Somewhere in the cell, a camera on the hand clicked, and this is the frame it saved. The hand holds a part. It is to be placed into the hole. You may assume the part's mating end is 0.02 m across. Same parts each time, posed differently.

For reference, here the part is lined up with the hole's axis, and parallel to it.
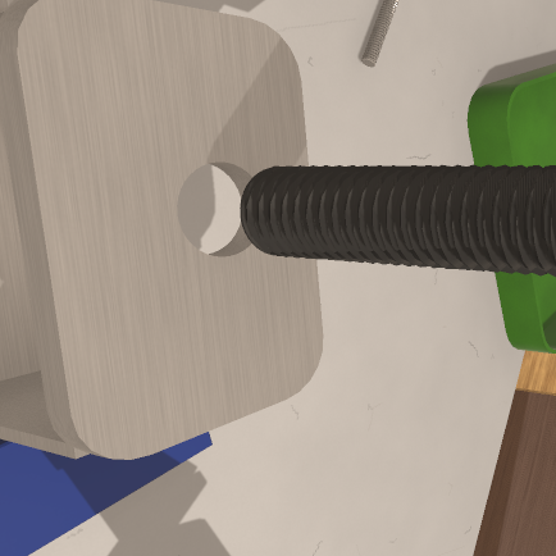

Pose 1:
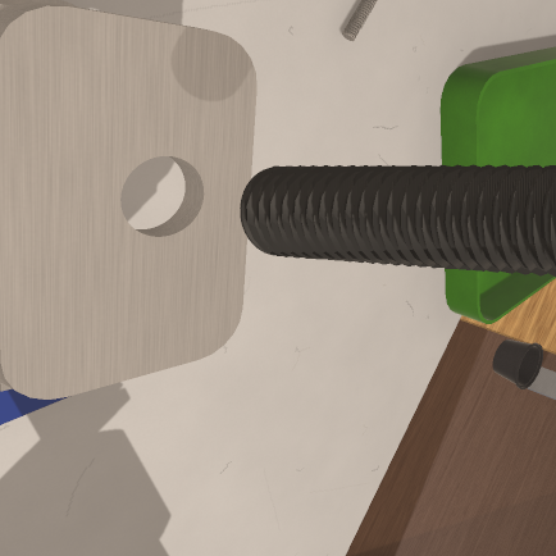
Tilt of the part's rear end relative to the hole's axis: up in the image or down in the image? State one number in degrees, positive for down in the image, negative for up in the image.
-12

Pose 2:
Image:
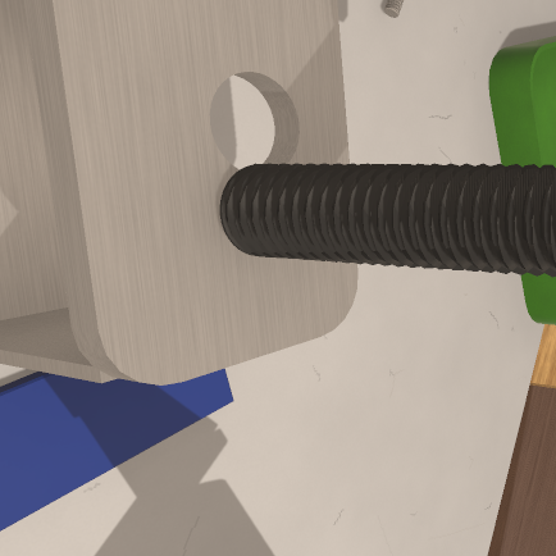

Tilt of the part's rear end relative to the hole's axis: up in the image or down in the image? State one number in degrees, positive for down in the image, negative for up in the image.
0
